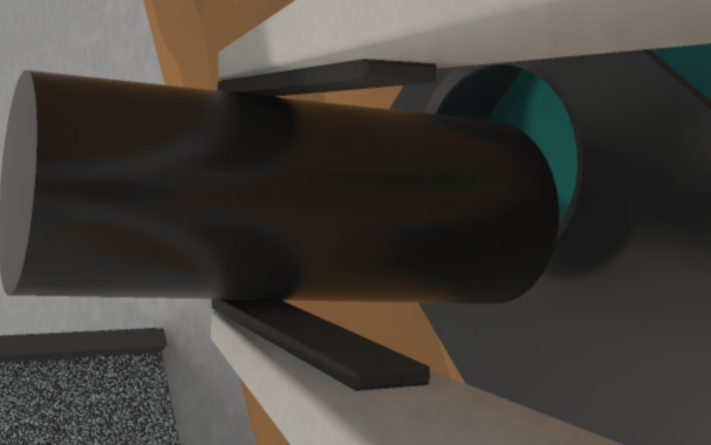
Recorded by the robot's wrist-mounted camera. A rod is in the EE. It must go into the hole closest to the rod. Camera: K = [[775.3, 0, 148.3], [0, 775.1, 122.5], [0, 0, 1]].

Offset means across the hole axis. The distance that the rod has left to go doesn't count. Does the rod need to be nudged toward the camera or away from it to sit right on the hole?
Away from it

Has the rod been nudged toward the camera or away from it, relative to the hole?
Toward it

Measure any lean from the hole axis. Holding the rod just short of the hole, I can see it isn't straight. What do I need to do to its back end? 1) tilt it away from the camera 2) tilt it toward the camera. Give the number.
2

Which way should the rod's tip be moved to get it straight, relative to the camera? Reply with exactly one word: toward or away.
away

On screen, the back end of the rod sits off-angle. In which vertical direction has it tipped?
Up

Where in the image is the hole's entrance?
(487, 160)

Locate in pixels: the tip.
(485, 211)

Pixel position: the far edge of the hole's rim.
(421, 161)

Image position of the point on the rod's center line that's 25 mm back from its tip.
(355, 202)

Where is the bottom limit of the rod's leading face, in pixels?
(482, 303)

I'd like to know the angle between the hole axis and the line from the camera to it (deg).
45

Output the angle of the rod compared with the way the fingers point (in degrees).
90

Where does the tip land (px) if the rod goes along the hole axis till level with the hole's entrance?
(535, 211)

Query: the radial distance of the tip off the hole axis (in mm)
13.8
